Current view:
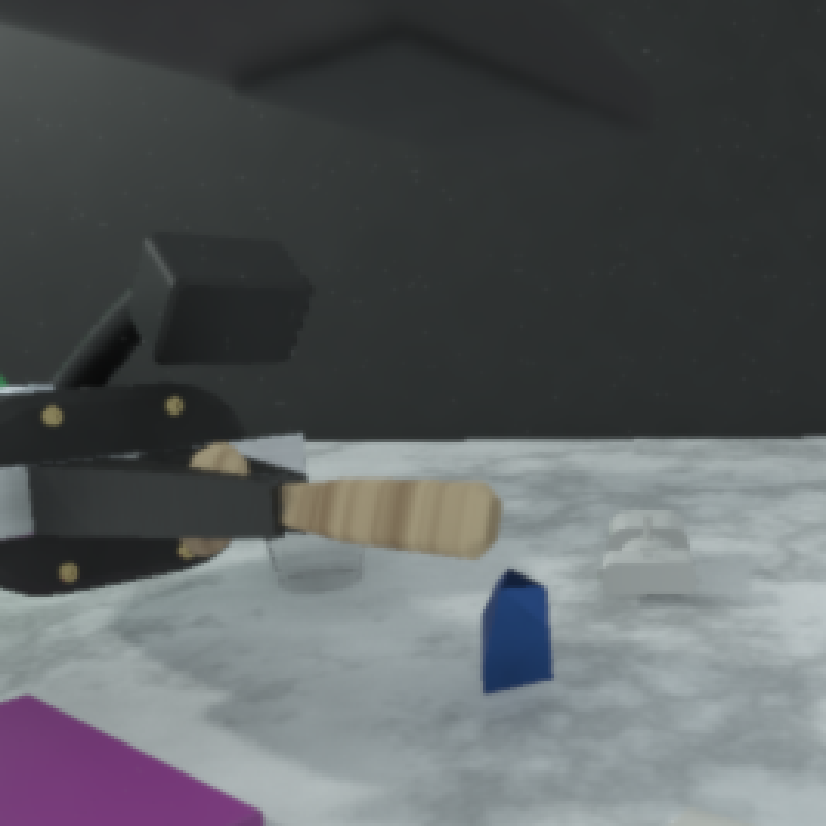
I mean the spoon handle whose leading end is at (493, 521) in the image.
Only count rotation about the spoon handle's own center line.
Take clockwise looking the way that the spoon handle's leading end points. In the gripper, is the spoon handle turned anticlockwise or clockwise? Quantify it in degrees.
17.9 degrees anticlockwise

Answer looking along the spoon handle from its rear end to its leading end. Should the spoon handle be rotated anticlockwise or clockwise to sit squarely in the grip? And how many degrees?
17.9 degrees clockwise
